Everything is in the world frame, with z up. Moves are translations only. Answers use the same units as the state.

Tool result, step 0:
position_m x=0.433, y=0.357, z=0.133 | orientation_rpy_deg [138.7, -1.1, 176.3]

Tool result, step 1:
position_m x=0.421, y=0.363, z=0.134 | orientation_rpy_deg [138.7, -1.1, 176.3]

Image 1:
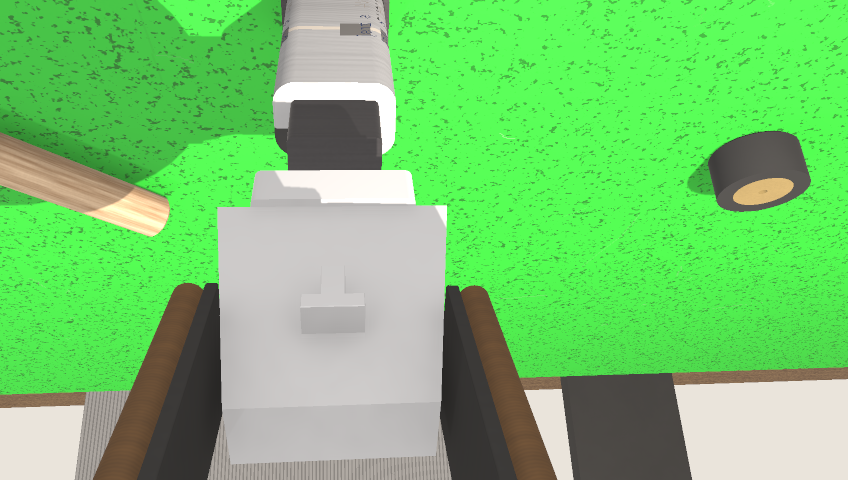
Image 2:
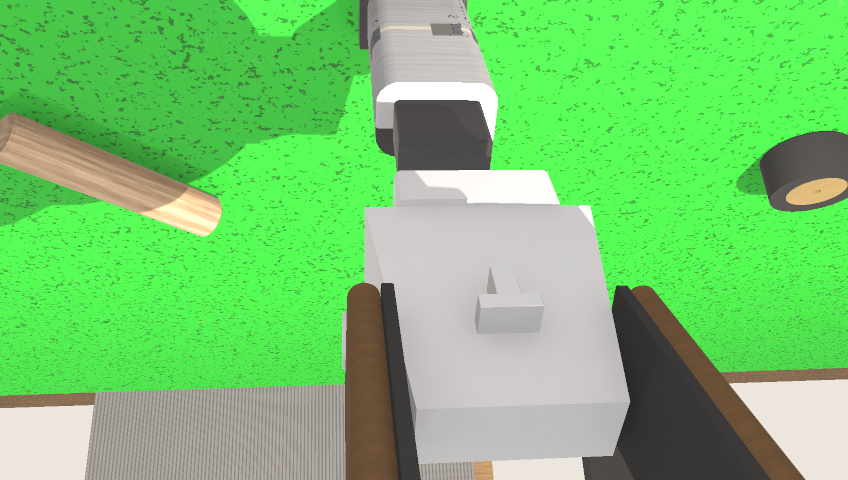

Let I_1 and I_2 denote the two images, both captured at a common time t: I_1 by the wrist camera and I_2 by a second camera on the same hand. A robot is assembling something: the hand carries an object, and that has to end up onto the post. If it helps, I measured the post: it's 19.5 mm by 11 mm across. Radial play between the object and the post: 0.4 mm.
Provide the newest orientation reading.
[138.7, -1.1, 176.3]
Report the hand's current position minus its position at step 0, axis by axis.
x=-0.012, y=0.006, z=0.001
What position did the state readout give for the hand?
x=0.421, y=0.363, z=0.134
